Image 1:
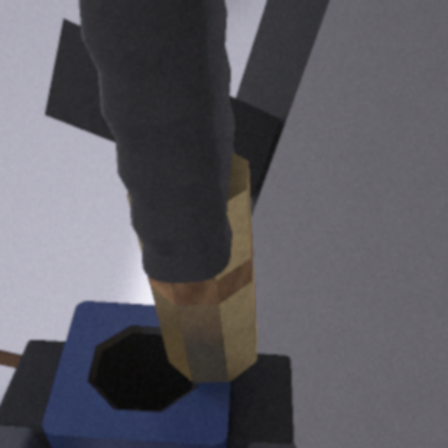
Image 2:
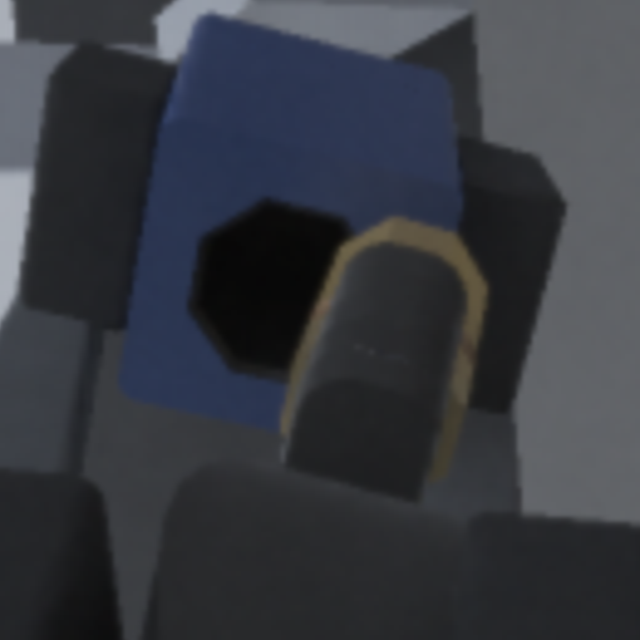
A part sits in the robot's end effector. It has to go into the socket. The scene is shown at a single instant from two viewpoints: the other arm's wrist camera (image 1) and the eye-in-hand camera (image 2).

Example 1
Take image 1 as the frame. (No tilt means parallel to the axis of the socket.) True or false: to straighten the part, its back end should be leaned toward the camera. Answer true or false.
true

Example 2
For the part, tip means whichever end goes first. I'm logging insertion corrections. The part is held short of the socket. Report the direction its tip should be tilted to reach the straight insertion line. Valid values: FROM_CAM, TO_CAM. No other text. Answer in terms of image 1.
FROM_CAM

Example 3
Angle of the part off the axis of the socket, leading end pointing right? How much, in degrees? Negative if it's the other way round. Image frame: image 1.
6

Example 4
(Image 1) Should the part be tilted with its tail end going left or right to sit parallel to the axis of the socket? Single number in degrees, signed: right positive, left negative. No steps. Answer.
6

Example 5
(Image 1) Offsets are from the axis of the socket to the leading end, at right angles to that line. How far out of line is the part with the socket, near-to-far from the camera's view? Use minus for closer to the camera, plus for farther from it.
+1 mm

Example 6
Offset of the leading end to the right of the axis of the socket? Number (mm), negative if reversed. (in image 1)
8

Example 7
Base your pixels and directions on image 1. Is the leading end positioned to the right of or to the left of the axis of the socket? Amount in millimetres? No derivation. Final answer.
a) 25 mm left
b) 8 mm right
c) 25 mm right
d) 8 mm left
b
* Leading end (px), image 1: [214, 350]
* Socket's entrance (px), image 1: [145, 366]
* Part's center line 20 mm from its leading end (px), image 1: [189, 187]
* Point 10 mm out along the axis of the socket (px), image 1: [135, 301]
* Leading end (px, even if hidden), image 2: [408, 293]
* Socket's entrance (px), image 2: [286, 295]
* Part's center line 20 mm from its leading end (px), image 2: [373, 414]
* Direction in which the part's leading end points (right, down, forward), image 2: [0.06, -0.54, 0.84]
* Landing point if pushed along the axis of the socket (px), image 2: [408, 289]
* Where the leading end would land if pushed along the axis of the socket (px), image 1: [213, 354]

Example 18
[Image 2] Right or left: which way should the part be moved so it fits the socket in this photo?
left

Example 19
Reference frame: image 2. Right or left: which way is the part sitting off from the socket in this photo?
right
